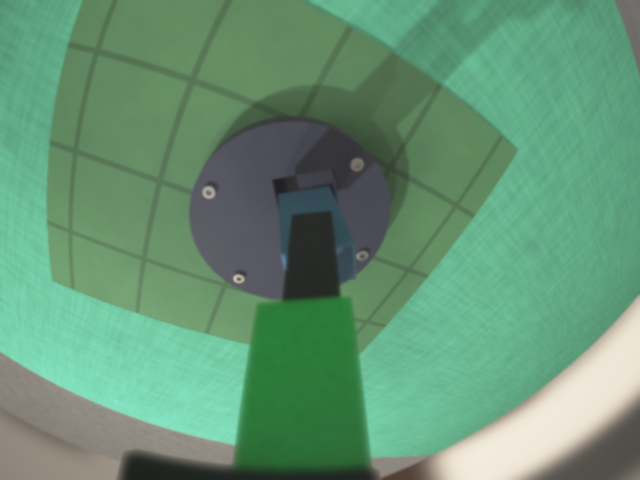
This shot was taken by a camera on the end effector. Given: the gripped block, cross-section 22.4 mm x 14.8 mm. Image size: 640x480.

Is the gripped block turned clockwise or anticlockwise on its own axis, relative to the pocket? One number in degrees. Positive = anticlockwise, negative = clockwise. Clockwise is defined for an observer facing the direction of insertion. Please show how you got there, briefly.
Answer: Across its leading end, its midline runs from (282, 208) to (328, 201)
Matched to the pocket, that would run from (282, 208) to (328, 200)
So it's rolled about 1° clockwise
Answer: -1

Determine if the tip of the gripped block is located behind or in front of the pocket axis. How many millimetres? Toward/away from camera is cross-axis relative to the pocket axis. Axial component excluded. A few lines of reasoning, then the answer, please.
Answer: Leading end at (305, 204), pocket at (306, 194)
Gap along the axis ≈ 8.0 mm
Pushed straight in, it lands at (303, 196)
Its miss has a component of 1.6 px away from the viewer
Scale that way ≈ 1.92 px/mm
Offset = 1.6 / 1.92 = 0.8 mm
Answer: Behind, 0.8 mm

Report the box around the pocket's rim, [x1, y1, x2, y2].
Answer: [271, 168, 338, 219]

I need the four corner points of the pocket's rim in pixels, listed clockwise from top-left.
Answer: (271, 179), (334, 168), (338, 208), (280, 219)

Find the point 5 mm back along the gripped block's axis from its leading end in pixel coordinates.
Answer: (306, 209)

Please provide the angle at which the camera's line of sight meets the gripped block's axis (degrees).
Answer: 25°

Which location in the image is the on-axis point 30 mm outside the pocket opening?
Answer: (315, 228)

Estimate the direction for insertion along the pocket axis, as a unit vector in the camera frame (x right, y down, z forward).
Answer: [-0.15, -0.55, 0.82]

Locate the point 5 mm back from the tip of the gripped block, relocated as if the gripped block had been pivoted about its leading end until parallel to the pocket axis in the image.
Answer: (306, 209)

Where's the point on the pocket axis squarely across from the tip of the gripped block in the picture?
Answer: (308, 202)
